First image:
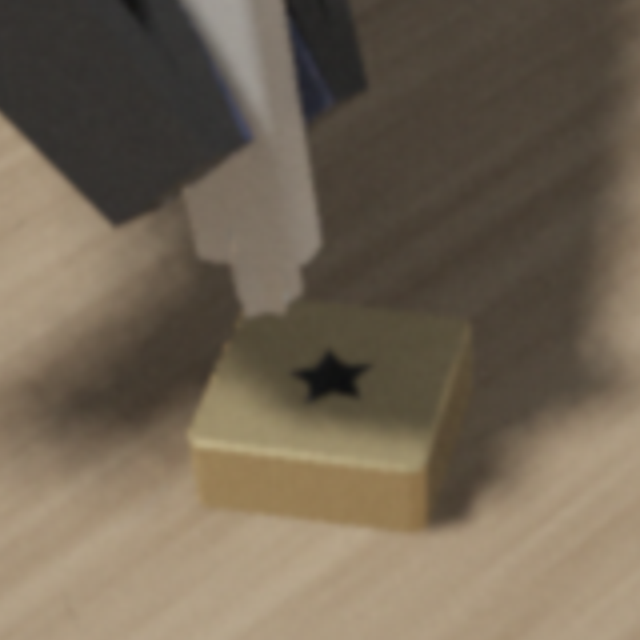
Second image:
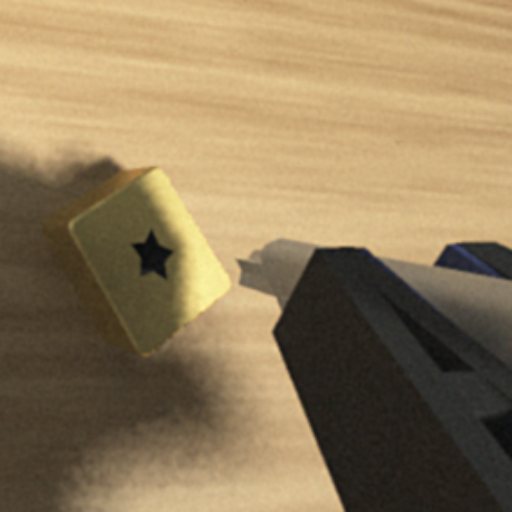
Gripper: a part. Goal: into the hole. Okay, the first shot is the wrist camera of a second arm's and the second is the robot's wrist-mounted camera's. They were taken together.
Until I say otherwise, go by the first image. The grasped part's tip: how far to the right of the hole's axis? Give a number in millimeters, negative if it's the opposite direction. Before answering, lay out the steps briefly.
Tip at (269, 301), hole at (331, 377)
Gap along the axis ≈ 10.8 mm
Pushed straight in, it lands at (280, 403)
Its miss has a component of 53.3 px to the left
Scale that way ≈ 11.69 px/mm
Offset = 53.3 / 11.69 = 4.6 mm
Final answer: -4.6
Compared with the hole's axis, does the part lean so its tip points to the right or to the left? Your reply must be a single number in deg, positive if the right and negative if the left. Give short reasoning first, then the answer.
Tip at (269, 301)
20 mm back along its center line: (226, 71)
If it were straight, that would be at (245, 87)
The difference has a component of 18.1 px to the left
At about 13.24 px/mm, that's 18.1 / 13.24 = 1.4 mm
Its back end leans asin(1.4 / 20) = 4° that way, so its tip points to the right
Final answer: 4
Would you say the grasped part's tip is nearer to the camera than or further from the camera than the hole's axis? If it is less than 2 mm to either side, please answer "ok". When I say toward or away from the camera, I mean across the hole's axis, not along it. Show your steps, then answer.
The first image: tip at (269, 301), hole at (331, 377)
The second image: tip at (251, 270), hole at (152, 255)
Let g be the gap along the axis, d the offset away from the first image's camera, and s the offset to the right in the first image
s ≈ -4.6 mm
In the first image it looks 6.5 mm out along the axis: 0.77 g + 0.64 d + 0.01 s = 6.5
In the second image it looks 11.1 mm out along the axis: 0.66 g - 0.48 d - 0.58 s = 11.1
Solving: g = 10.8 mm, d = -2.7 mm
Final answer: Nearer
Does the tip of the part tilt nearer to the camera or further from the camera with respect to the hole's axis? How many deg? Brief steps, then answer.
If it were straight, the part would be seen about 52° from end-on
It's seen about 60° from end-on
Its back end leans 60 - 52 = 8° further from the camera, so its tip points nearer to the camera
Final answer: Nearer, 8°
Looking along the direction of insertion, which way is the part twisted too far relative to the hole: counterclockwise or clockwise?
clockwise
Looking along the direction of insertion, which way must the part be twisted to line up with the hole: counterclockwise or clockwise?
counterclockwise
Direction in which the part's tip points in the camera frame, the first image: [0.13, 0.73, 0.67]
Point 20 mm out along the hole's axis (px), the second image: (286, 267)
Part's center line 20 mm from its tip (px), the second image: (445, 323)
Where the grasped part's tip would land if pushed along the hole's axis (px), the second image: (184, 263)
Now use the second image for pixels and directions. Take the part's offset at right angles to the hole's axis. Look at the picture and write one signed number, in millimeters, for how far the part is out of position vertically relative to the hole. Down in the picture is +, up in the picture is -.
+0.7 mm
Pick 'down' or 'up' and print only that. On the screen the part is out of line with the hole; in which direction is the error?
down
